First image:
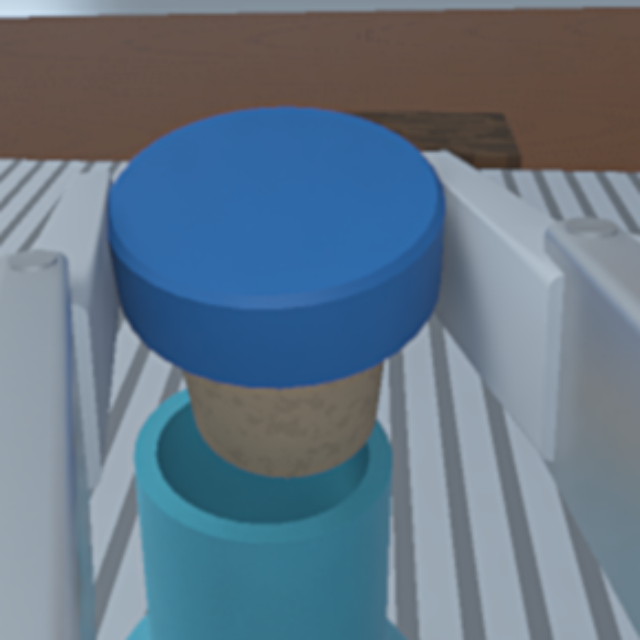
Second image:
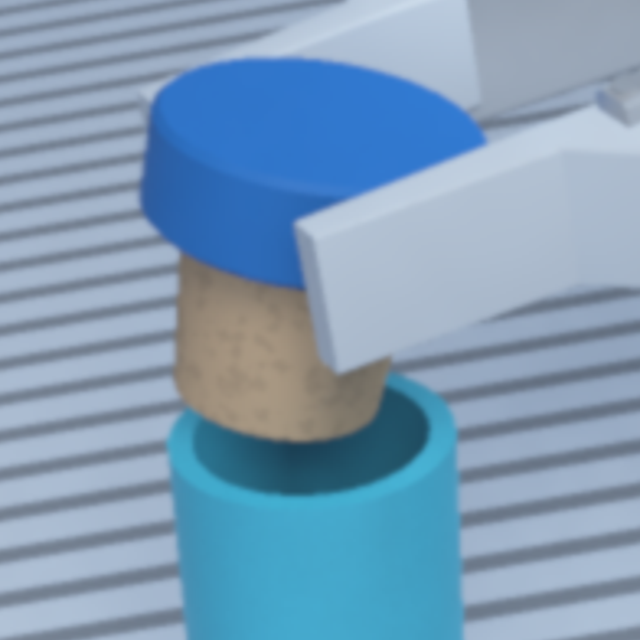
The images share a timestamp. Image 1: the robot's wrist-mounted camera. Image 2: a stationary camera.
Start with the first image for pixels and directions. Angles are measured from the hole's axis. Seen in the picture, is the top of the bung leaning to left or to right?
left
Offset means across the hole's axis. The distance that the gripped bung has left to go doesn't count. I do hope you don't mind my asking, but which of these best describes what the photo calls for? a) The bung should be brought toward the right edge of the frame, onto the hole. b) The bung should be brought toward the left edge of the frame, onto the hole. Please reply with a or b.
b
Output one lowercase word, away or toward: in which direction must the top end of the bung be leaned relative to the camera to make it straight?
away
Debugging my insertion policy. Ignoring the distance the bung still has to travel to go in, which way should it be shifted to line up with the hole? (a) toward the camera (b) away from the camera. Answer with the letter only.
a
